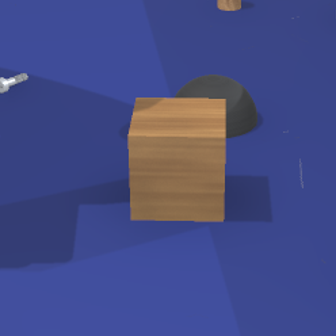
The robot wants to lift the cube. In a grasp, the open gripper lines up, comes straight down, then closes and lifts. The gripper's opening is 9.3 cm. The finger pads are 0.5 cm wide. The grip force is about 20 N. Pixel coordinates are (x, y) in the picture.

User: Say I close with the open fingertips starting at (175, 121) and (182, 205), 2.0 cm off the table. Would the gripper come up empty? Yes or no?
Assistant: No
